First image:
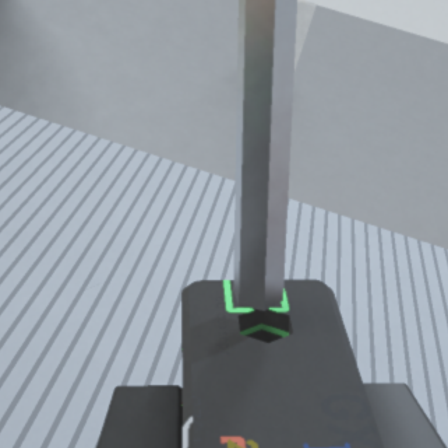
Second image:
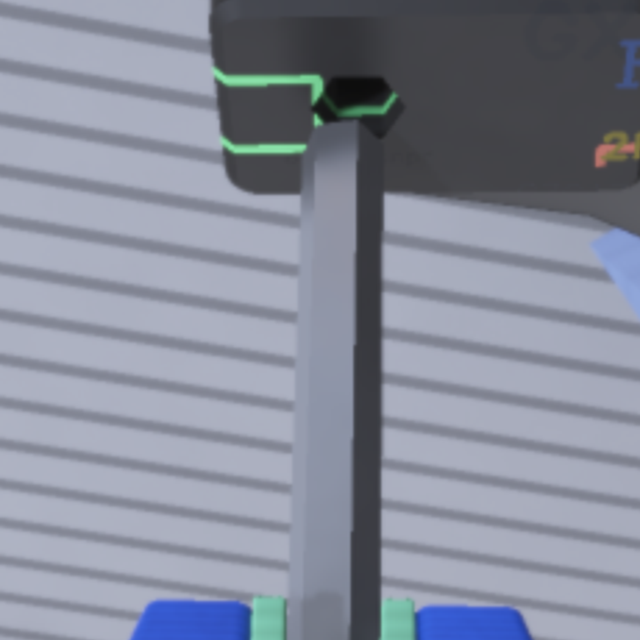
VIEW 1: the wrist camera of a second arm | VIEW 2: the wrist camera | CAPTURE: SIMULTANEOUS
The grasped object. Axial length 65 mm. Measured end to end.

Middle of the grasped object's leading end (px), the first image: (257, 298)
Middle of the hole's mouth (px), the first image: (265, 324)
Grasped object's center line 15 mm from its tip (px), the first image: (262, 152)
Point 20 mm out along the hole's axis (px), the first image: (272, 127)
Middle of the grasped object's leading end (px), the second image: (343, 145)
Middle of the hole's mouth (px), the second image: (358, 108)
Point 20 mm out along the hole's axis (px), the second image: (354, 371)
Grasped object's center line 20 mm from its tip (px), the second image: (337, 413)
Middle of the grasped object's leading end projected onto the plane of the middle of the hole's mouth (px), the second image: (343, 116)
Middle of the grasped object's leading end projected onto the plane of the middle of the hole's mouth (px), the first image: (257, 318)
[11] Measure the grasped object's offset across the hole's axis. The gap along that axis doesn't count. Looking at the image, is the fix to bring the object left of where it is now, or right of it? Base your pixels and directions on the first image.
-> The fix is to bring it right.
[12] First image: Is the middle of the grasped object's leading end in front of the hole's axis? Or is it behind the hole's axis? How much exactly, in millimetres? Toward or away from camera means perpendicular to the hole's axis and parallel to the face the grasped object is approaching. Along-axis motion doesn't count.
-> 0.8 mm behind
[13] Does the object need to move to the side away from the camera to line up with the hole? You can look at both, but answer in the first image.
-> No
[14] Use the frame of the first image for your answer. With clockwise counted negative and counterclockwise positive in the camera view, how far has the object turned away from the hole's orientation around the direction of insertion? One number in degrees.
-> +7.9°
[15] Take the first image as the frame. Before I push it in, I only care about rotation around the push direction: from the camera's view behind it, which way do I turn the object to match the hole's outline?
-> Clockwise
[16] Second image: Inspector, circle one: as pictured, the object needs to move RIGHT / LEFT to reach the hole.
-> Right
